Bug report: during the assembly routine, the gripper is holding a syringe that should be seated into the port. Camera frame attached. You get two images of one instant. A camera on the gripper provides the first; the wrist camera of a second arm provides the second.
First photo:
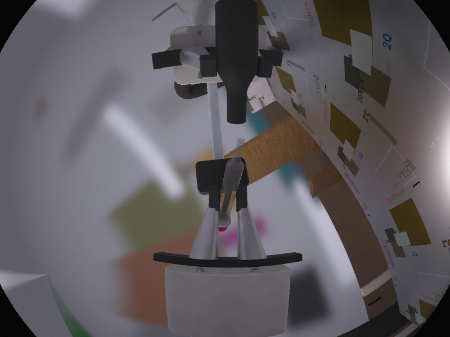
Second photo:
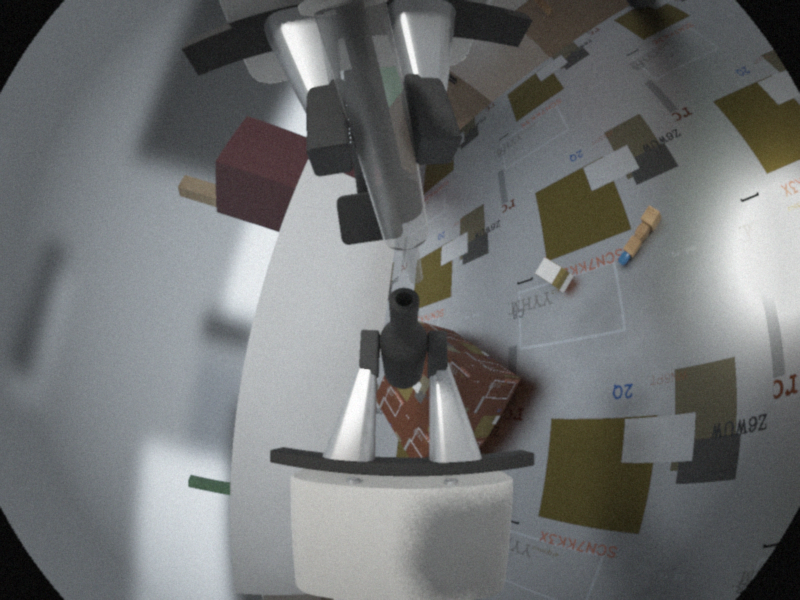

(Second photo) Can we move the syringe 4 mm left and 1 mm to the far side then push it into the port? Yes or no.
No. Swing the syringe's tail end 10 degrees right, pivoting on its tip. Then make that move, and push it straight in.
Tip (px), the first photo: (241, 139)
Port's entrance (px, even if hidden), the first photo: (236, 121)
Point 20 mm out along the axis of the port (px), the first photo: (235, 151)
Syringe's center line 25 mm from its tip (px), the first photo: (233, 171)
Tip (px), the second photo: (415, 278)
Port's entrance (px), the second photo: (404, 299)
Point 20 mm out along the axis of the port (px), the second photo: (404, 258)
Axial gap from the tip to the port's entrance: 12 mm
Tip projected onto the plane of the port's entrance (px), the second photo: (414, 300)
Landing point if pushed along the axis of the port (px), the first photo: (242, 120)
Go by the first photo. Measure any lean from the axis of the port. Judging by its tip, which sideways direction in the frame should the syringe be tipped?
Left
